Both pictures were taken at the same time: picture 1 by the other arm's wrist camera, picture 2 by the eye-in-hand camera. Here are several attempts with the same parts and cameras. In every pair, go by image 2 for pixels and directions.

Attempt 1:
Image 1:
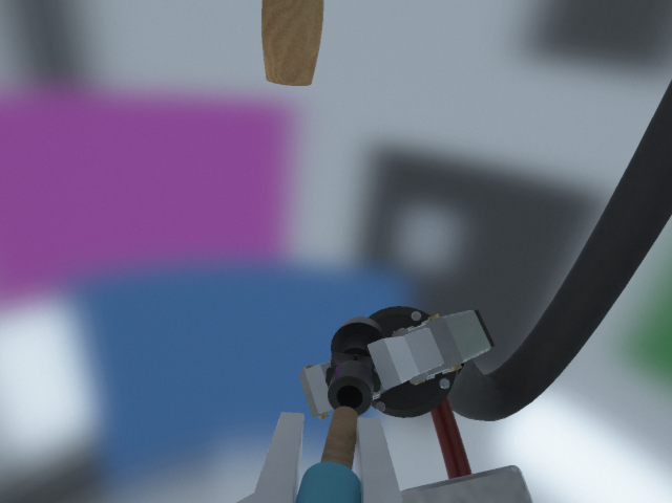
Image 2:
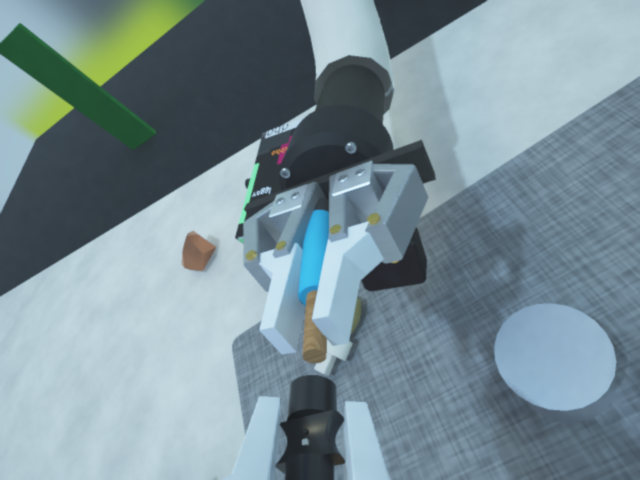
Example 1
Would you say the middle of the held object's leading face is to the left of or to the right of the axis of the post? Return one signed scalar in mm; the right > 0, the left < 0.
0.0

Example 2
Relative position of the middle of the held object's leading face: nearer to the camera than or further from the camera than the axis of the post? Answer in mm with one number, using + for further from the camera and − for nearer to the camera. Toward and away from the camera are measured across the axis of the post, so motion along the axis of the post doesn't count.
0.0

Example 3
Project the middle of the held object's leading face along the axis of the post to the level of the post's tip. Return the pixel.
(314, 356)

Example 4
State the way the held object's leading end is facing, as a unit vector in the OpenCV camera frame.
[0.03, -0.62, 0.79]

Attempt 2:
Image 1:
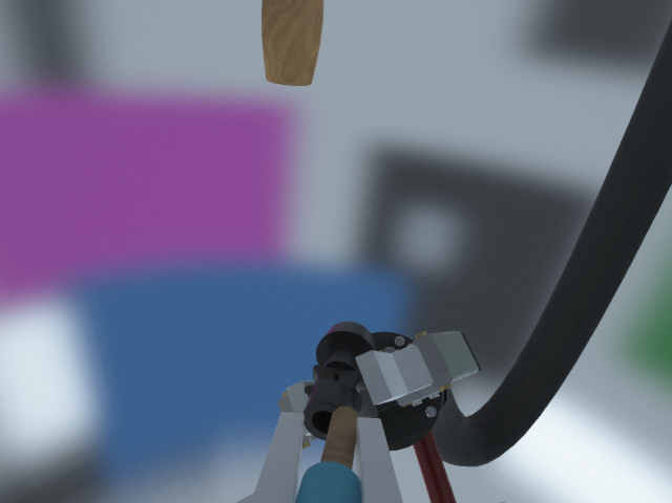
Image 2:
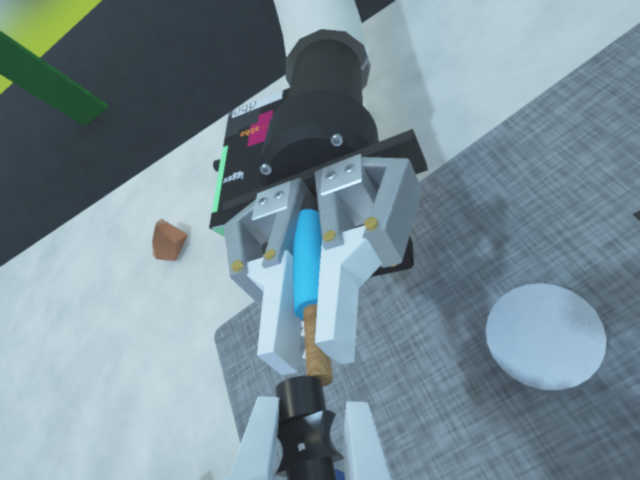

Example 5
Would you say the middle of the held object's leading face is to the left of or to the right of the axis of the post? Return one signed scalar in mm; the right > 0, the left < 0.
-6.4

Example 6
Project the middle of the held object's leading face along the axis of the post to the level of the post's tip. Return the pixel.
(298, 382)

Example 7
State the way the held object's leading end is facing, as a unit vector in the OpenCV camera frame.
[-0.17, -0.73, 0.66]

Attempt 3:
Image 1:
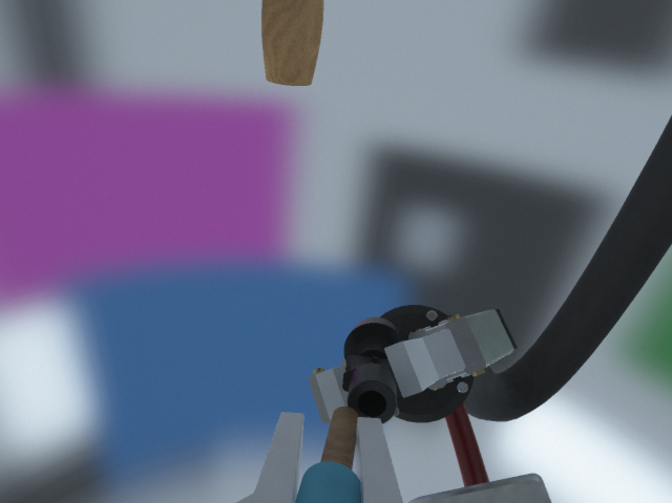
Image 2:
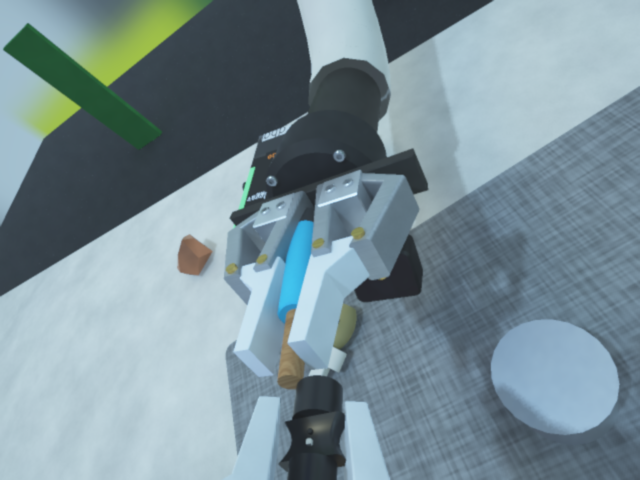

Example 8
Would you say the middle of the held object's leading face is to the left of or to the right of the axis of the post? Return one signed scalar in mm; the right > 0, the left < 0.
+8.7

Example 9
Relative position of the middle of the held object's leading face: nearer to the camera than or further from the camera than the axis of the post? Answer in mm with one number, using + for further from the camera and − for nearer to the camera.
+1.1

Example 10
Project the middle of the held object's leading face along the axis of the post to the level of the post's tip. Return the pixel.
(319, 386)

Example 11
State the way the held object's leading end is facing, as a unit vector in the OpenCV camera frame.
[0.08, -0.61, 0.79]
